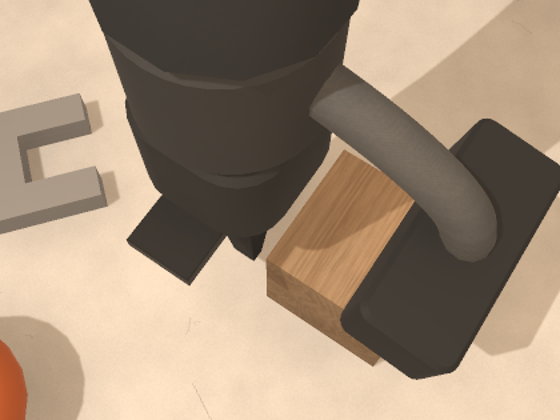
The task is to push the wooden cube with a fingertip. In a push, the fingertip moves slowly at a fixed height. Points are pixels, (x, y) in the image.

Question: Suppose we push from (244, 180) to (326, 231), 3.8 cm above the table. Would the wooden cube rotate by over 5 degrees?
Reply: No.
